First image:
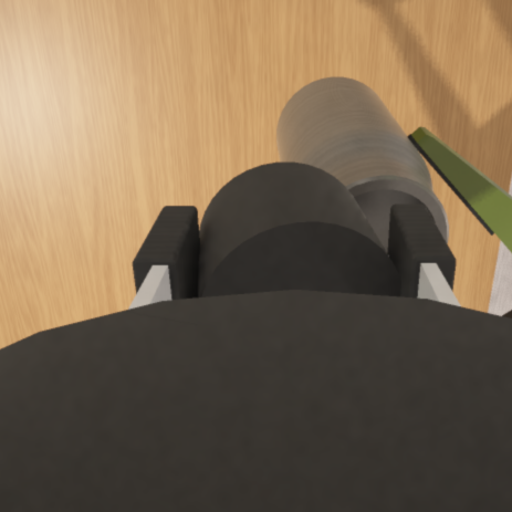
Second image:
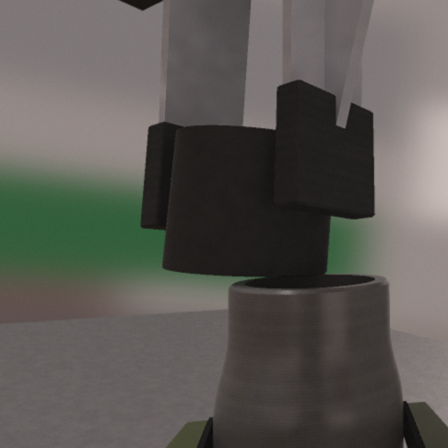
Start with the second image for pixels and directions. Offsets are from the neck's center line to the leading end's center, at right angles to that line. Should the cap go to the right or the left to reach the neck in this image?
The right
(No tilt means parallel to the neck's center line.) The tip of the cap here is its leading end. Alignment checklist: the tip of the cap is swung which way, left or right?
left
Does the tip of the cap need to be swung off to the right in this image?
Yes.
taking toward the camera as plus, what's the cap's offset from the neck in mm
-17.9 mm
